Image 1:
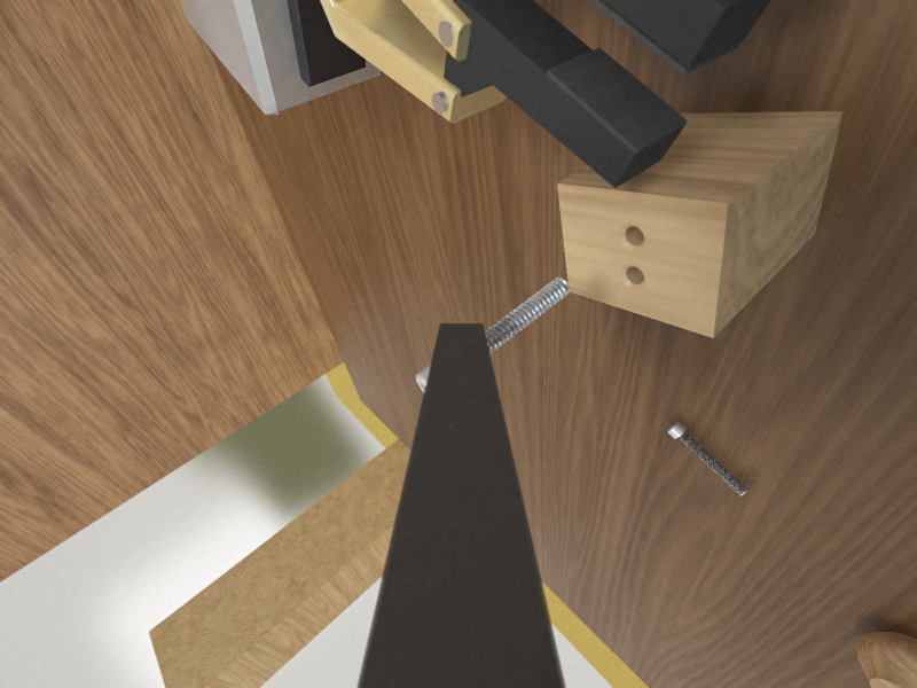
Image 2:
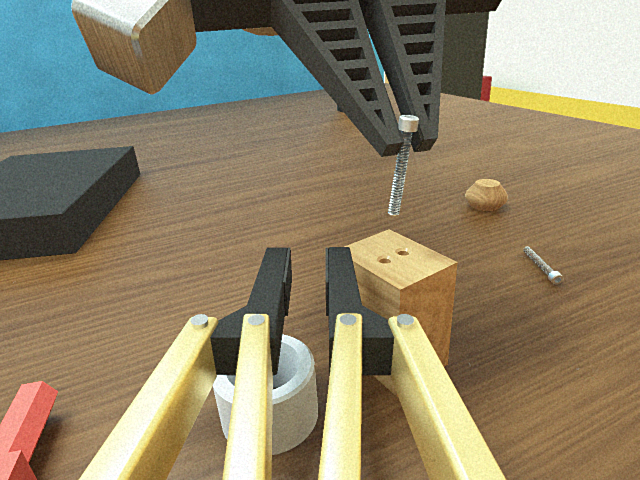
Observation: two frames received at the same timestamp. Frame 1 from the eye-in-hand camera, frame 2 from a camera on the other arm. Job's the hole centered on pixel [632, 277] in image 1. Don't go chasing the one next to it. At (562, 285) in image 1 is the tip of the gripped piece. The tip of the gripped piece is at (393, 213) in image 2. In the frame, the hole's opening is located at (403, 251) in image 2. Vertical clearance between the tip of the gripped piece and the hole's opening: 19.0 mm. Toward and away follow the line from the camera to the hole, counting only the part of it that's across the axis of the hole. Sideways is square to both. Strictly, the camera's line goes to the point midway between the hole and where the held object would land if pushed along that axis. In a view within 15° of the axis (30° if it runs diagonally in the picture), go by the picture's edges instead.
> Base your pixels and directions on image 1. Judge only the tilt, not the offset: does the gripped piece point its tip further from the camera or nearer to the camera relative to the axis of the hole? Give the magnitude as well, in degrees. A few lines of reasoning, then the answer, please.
Tip at (562, 285)
10 mm back along its center line: (525, 313)
If it were straight, that would be at (527, 311)
The difference has a component of 3.9 px further from the camera
At about 3.02 px/mm, that's 3.9 / 3.02 = 1.3 mm
Its back end leans asin(1.3 / 10) = 7° that way, so its tip points nearer to the camera
So: 7 deg nearer
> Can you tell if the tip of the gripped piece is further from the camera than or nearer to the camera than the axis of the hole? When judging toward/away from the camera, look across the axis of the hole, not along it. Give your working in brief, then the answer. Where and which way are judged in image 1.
Image 1: tip at (562, 285), hole at (632, 277)
Image 2: tip at (393, 213), hole at (403, 251)
Let g be the gap along the axis, d the offset away from image 1's camera, and s the offset downward in image 1
s ≈ -7.3 mm
In image 1 it looks 10.4 mm out along the axis: 0.7 g + 0.71 d + 0.03 s = 10.4
In image 2 it looks -3.8 mm across the axis (right is positive): 1.0 d + 0.01 s = -3.8
Solving: g = 19.0 mm, d = -3.7 mm
So: Nearer
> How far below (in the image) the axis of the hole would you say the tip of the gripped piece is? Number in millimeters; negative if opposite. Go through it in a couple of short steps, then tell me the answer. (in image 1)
Tip at (562, 285), hole at (632, 277)
Gap along the axis ≈ 19.0 mm
Pushed straight in, it lands at (621, 242)
Its miss has a component of 34.5 px toward the top of the picture
Scale that way ≈ 4.71 px/mm
Offset = 34.5 / 4.71 = 7.3 mm
So: -7.3
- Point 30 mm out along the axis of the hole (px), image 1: (539, 351)
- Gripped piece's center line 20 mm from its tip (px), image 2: (402, 158)
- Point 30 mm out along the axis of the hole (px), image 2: (405, 176)
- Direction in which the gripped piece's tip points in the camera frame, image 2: [-0.07, 0.88, 0.47]
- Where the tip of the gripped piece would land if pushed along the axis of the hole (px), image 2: (392, 260)
